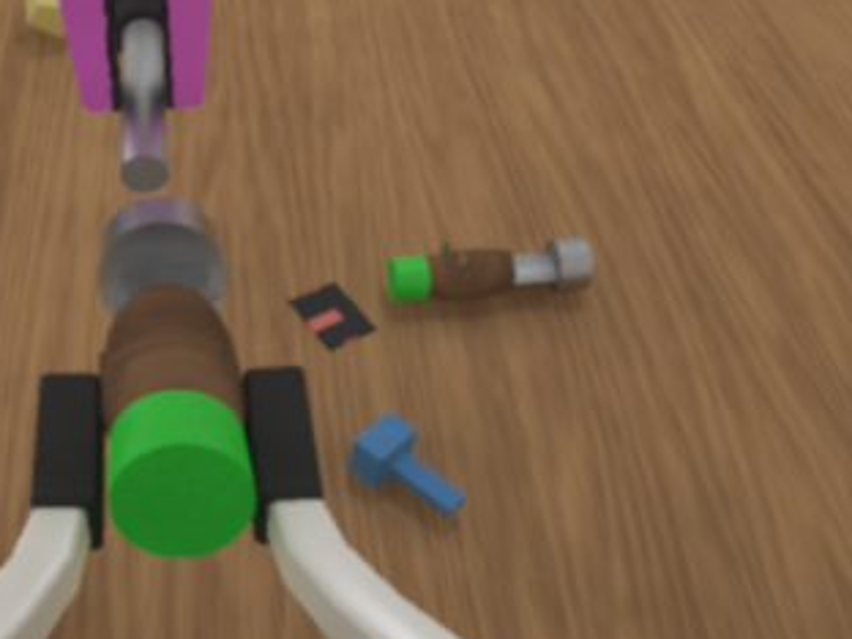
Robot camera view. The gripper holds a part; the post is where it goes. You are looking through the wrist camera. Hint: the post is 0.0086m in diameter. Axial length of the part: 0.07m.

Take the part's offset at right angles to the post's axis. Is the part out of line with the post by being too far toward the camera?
No
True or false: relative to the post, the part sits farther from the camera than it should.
True
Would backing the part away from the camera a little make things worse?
Yes
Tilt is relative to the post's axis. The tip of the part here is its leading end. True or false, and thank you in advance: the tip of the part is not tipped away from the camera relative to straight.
False
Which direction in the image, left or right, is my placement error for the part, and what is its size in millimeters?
Right, 2 mm
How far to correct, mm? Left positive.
2 mm
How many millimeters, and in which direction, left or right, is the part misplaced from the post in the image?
2 mm, right
